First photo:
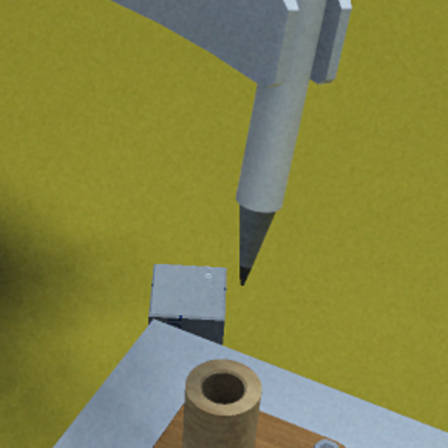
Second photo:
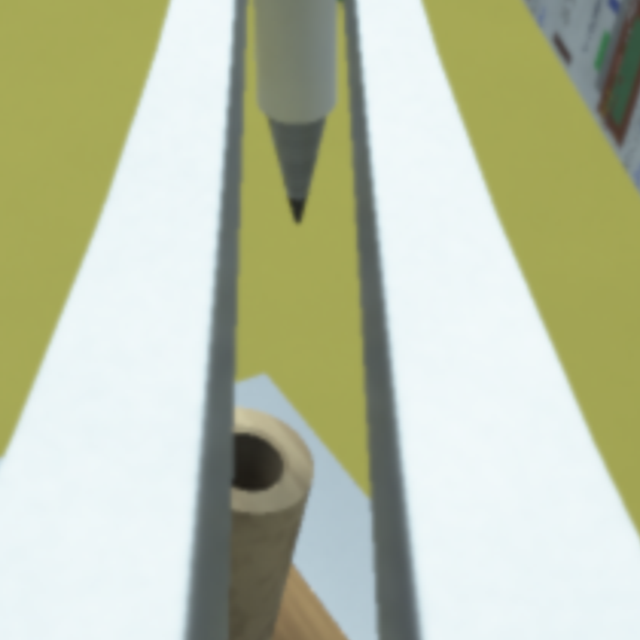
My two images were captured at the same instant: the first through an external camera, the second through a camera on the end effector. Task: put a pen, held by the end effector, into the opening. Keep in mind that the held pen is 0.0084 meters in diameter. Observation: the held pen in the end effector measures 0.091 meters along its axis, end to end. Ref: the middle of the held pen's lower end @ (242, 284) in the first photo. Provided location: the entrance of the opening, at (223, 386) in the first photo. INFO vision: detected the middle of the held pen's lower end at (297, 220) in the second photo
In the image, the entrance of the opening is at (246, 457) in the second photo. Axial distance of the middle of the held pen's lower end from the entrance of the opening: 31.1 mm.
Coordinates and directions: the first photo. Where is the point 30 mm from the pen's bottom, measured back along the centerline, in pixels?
(273, 132)
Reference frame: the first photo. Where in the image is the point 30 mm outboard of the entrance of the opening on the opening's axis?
(233, 278)
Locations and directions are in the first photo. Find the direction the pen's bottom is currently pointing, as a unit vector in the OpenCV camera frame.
[-0.14, 0.80, 0.59]
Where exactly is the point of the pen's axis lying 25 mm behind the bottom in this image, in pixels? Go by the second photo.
(295, 35)
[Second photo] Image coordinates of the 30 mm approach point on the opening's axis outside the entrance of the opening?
(296, 246)
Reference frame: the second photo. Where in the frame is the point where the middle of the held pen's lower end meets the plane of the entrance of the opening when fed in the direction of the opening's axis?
(247, 437)
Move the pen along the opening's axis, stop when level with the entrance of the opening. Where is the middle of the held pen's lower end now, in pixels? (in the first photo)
(230, 396)
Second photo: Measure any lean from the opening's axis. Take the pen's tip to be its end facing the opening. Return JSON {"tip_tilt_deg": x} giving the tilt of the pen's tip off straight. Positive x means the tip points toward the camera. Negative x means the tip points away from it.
{"tip_tilt_deg": -9}
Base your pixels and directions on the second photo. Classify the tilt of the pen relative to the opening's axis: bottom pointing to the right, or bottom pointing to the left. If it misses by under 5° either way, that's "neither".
right
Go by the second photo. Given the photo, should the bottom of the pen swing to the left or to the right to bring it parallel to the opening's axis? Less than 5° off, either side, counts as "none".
left
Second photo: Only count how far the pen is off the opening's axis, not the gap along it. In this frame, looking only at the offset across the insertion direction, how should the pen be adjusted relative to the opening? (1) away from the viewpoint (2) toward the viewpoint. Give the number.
2
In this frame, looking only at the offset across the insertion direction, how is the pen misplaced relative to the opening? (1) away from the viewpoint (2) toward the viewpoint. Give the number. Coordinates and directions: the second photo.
1
